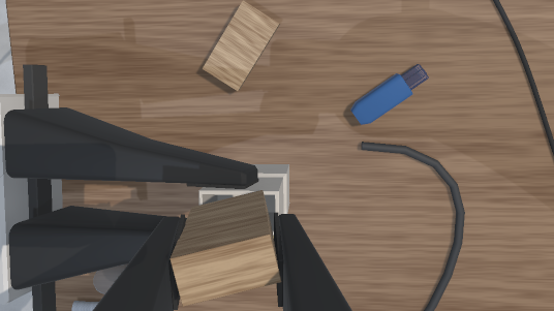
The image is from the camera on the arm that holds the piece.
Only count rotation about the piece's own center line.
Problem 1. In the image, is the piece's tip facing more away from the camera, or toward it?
Away

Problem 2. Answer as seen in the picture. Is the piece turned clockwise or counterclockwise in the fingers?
Counterclockwise
